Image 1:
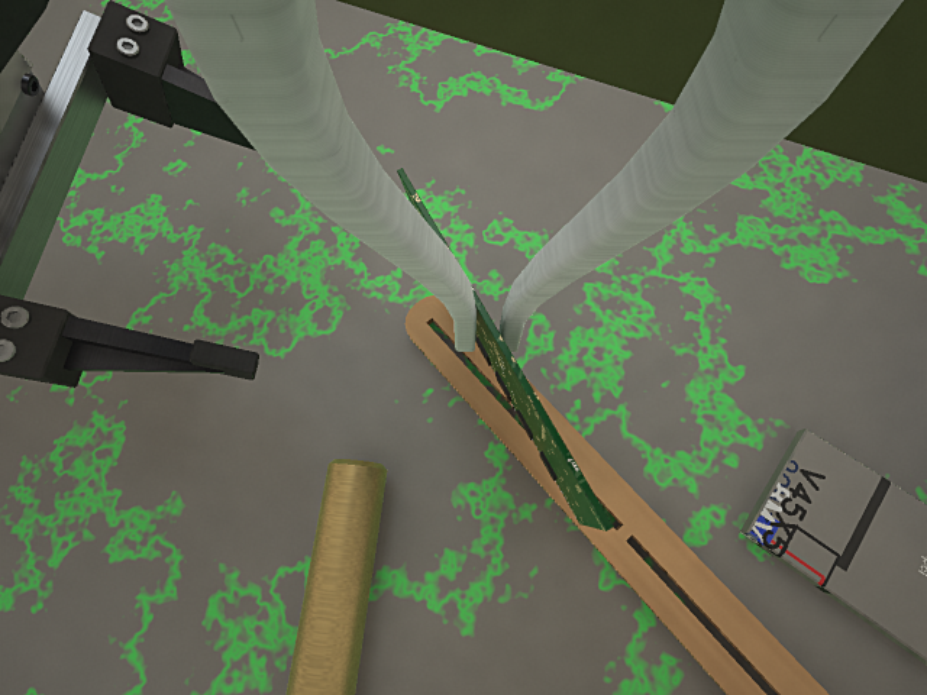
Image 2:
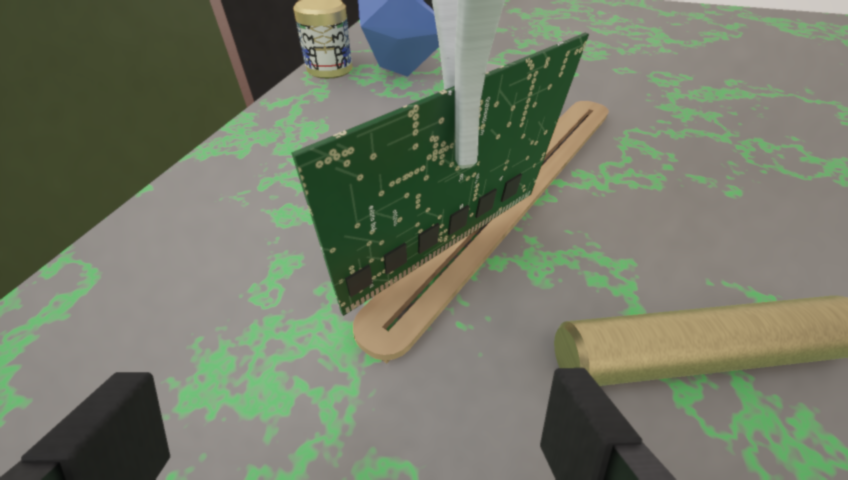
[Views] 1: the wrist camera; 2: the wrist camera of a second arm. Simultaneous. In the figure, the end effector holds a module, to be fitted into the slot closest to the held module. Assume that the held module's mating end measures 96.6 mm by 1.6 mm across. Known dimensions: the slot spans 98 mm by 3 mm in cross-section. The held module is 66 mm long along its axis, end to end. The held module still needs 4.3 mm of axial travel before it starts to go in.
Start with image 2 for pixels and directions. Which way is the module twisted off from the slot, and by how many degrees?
Clockwise, 14°
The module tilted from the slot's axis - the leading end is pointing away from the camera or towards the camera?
Away
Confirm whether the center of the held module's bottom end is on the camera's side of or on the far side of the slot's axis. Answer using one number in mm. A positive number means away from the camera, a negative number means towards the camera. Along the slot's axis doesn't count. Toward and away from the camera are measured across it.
-5
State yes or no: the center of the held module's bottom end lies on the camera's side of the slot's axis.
Yes
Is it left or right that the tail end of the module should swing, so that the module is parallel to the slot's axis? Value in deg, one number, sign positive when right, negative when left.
-2
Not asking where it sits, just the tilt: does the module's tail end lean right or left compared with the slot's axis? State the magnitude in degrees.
Right, 2 deg
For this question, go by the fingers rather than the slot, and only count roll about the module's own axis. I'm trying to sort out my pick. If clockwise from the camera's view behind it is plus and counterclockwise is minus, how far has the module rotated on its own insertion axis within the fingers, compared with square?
-27°
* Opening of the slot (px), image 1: [516, 415]
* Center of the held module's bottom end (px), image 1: [507, 391]
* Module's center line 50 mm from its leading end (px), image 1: [494, 343]
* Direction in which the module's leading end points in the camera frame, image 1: [0.15, 0.33, 0.93]
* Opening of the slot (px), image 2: [463, 245]
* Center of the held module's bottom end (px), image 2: [448, 246]
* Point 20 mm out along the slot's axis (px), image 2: [469, 208]
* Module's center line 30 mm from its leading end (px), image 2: [456, 189]
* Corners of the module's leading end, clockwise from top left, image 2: [347, 309], [524, 195], [527, 197], [349, 312]
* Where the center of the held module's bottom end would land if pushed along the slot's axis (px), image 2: [448, 253]
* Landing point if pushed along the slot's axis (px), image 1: [507, 394]
